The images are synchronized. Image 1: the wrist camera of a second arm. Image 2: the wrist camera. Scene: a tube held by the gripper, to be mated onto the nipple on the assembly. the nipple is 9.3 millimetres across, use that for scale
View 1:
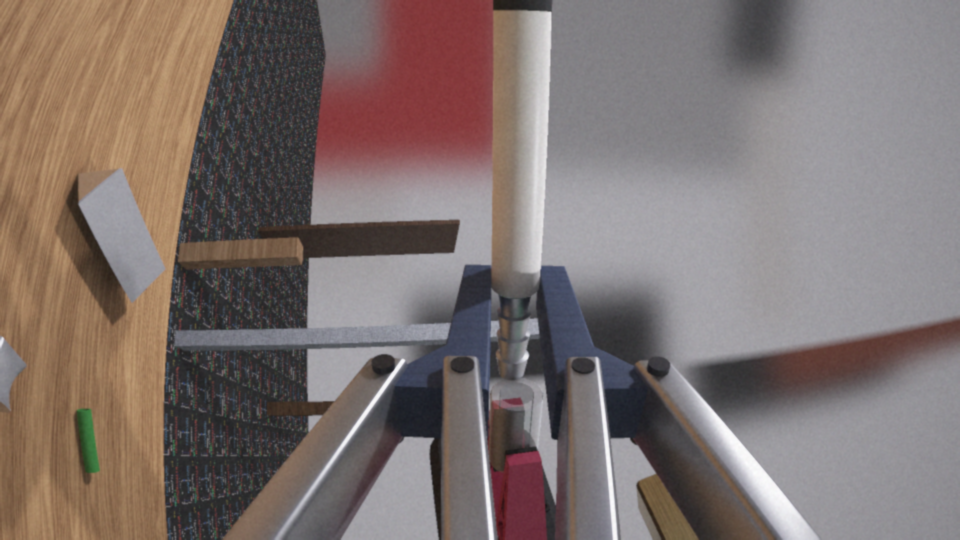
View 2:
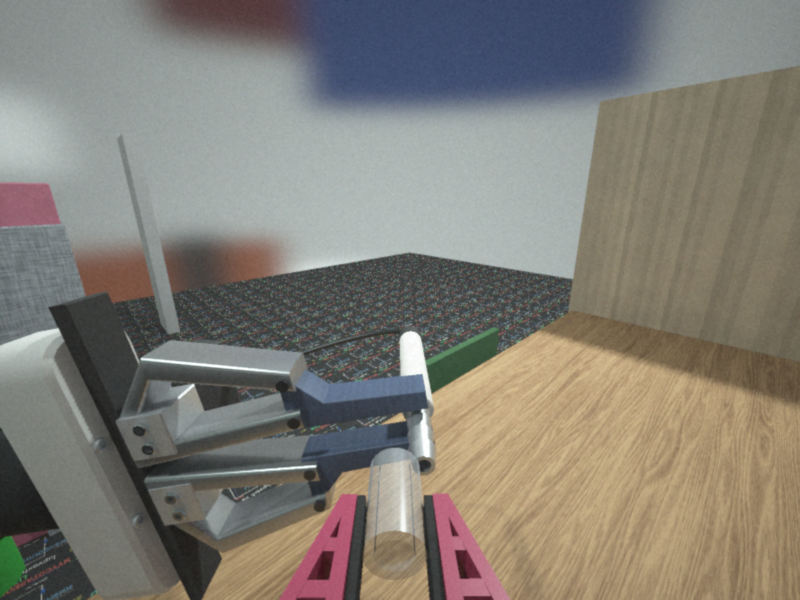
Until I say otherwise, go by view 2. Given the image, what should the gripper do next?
Shift the tube 9.0 mm right. Then slide it straight on.
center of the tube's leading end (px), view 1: (516, 393)
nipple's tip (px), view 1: (511, 372)
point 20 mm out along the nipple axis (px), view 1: (508, 420)
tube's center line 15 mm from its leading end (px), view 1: (514, 430)
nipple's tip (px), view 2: (423, 466)
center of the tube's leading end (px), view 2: (394, 467)
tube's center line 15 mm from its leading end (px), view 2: (394, 510)
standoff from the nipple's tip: 0.4 mm
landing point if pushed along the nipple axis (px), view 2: (394, 466)
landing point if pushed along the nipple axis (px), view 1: (516, 392)
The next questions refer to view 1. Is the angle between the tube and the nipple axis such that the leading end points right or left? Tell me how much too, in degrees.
0 degrees
